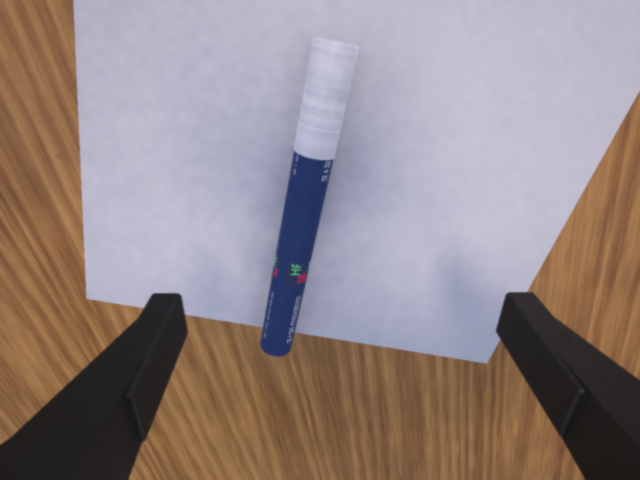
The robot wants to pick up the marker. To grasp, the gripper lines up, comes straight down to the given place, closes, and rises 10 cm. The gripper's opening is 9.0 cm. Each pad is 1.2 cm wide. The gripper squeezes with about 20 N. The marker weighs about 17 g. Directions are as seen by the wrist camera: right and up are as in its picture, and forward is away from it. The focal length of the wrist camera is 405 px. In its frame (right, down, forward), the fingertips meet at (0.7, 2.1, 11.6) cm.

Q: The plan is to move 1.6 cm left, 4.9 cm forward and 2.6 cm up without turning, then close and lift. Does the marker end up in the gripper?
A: No.

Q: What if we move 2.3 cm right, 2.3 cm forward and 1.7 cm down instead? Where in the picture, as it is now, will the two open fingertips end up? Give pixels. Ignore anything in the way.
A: (274, 350) and (535, 348)

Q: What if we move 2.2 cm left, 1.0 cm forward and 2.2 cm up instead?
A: (125, 235) and (416, 235)

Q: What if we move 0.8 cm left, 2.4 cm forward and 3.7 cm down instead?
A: (185, 407) and (445, 405)

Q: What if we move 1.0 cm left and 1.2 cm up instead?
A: (149, 270) and (464, 270)
